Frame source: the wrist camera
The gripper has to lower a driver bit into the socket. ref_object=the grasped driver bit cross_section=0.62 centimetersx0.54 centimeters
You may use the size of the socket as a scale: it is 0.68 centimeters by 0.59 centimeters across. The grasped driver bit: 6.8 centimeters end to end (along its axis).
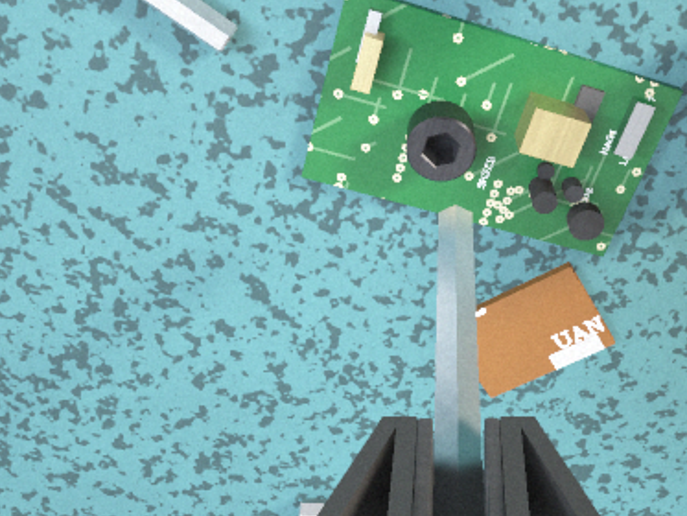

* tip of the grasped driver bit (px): [455, 218]
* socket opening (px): [441, 150]
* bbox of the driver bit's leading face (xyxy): [438, 204, 472, 233]
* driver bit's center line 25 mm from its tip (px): [456, 331]
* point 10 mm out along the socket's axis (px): [442, 175]
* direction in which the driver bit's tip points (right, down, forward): [-0.01, -0.61, 0.79]
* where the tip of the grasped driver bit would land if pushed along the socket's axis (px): [452, 168]
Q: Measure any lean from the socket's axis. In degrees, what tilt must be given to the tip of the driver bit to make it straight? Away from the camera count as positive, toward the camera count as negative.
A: +8°
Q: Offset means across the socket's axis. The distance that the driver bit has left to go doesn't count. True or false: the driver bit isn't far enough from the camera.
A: False
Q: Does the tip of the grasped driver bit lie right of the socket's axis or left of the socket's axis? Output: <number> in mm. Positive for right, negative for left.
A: 1.9
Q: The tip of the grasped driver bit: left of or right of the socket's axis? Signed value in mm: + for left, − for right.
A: -1.9
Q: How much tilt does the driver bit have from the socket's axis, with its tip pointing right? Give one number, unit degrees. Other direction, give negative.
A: 2
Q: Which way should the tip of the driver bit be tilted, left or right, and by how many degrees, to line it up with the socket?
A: Left, 2 degrees
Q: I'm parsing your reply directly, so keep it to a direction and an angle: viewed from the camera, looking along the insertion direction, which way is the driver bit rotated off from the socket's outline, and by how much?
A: counterclockwise 18°
